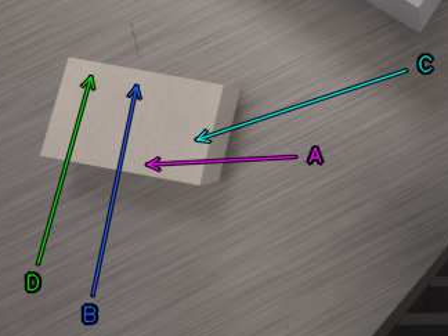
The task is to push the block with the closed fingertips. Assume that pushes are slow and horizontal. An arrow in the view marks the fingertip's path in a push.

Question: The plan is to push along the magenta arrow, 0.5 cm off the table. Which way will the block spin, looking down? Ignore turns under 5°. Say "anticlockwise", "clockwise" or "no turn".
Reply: clockwise
